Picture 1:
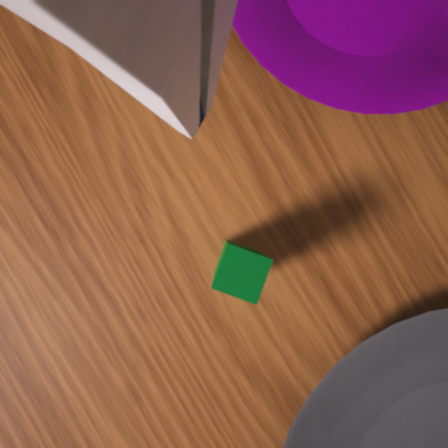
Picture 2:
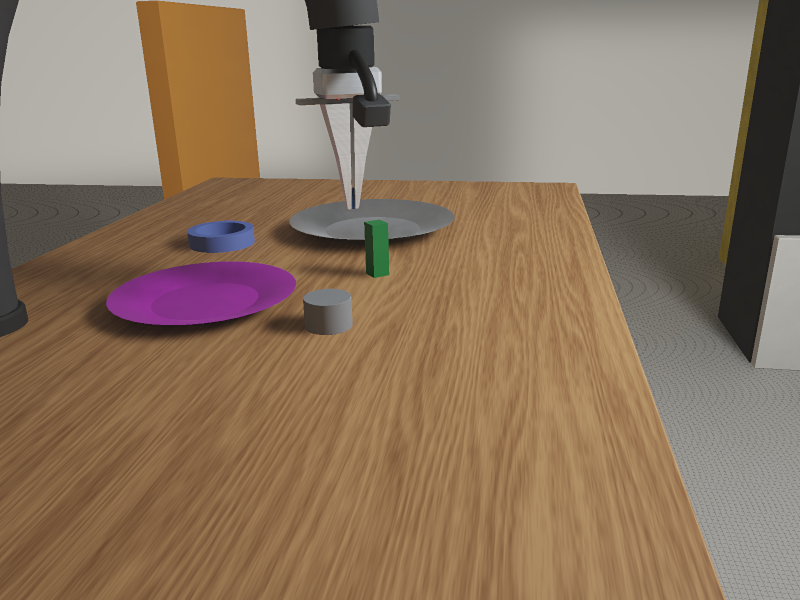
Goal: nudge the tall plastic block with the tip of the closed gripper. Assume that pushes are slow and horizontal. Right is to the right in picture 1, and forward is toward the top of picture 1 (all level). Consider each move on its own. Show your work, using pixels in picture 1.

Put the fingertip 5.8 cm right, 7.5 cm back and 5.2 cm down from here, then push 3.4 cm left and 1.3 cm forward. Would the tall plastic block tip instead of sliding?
Center of mass: (238, 265)
Path: (312, 295) to (249, 271)
The push is 5.2 cm up, and the edge of the base is 1.2 cm past the center of mass.
Tipping takes table friction over about 0.2, and most tables have more.
Answer: Yes.

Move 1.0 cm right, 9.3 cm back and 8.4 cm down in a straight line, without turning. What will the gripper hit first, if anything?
Path of the gripper's tip: (196, 121) to (223, 313)
Height above the table: 10.3 cm to 1.9 cm
After 6.8 cm, a finger hits the tall plastic block at (227, 243).
Answer: The tall plastic block

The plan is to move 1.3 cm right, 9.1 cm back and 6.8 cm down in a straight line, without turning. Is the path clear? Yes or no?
Path of the gripper's tip: (196, 121) to (228, 316)
Height above the table: 10.3 cm to 3.5 cm
After 6.2 cm, a finger hits the tall plastic block at (227, 243).
Answer: No
